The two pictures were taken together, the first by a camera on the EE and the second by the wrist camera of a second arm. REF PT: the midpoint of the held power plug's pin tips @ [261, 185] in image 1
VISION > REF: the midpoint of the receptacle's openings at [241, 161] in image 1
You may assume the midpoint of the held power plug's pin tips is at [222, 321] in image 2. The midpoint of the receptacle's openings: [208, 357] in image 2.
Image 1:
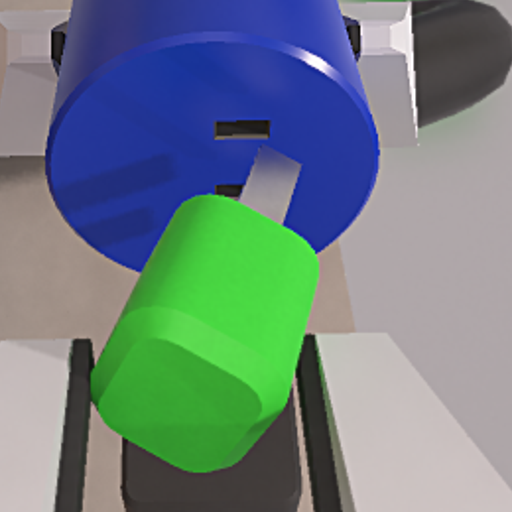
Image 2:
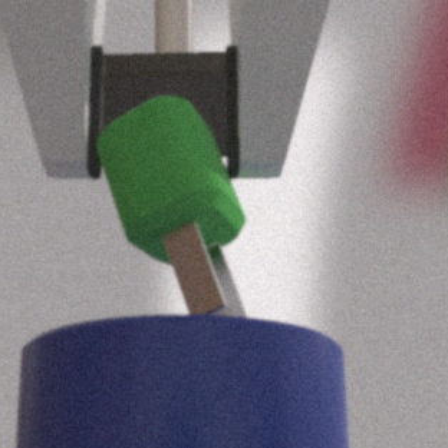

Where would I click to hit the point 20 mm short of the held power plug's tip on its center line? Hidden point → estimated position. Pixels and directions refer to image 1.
[225, 278]
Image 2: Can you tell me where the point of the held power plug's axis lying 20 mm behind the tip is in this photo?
[186, 224]
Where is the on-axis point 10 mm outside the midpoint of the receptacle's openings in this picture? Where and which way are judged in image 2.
[208, 301]
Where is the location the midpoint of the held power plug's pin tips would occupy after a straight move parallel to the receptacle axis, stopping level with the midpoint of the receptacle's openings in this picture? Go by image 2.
[223, 358]
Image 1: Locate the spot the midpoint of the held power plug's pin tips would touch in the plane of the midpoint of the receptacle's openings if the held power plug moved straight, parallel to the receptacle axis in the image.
[258, 156]
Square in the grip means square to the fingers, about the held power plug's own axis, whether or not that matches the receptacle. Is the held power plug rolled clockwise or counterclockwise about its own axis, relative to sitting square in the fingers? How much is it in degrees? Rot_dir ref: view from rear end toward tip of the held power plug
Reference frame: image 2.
24° clockwise
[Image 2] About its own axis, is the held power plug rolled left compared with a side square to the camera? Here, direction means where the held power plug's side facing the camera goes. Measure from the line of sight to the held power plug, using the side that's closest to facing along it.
yes
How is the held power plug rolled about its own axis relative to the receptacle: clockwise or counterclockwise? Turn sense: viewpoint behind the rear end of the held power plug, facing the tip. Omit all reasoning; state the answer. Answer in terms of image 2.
clockwise
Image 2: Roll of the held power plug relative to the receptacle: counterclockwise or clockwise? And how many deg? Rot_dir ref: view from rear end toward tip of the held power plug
23° clockwise
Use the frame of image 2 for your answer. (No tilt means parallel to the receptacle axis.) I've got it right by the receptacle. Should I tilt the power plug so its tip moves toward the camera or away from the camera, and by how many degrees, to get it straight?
Tip away from the camera, 4°
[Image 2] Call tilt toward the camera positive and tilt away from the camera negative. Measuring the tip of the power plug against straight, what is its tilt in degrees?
+4°
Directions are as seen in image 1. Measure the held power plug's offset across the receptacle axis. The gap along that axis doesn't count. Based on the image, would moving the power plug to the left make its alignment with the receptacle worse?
No
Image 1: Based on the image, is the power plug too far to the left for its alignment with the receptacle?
No
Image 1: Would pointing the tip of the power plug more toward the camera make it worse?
No
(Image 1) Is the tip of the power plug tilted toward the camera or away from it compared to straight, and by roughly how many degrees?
Away from the camera, 7°
